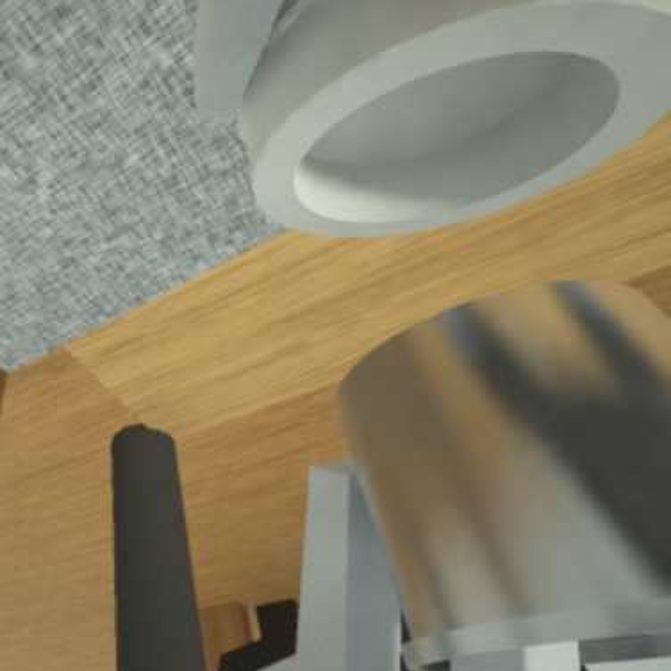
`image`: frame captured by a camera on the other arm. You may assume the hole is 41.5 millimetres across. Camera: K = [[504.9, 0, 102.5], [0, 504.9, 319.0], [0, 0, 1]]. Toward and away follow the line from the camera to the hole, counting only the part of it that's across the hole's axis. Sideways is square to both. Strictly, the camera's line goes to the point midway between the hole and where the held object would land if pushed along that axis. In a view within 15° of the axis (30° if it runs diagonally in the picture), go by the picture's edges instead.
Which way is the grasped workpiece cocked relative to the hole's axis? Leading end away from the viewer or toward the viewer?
Away
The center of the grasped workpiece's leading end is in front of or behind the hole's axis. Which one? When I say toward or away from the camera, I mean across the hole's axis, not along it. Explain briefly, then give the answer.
Leading end at [477, 374], hole at [434, 158]
Gap along the axis ≈ 33.5 mm
Pushed straight in, it lands at [431, 169]
Its miss has a component of 9.7 px away from the viewer
Scale that way ≈ 3.05 px/mm
Offset = 9.7 / 3.05 = 3.2 mm
=> Behind
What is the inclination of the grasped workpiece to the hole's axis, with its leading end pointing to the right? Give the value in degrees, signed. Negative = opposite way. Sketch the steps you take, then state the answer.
Leading end at [477, 374]
30 mm back along its center line: [624, 616]
If it were straight, that would be at [531, 612]
The difference has a component of 90.8 px to the right
At about 11.76 px/mm, that's 90.8 / 11.76 = 7.7 mm
Its back end leans asin(7.7 / 30) = 15° that way, so its leading end points to the left
=> -15
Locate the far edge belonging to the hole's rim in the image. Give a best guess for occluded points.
[446, 211]
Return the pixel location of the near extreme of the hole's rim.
[417, 78]
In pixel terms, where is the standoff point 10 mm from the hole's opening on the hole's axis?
[448, 215]
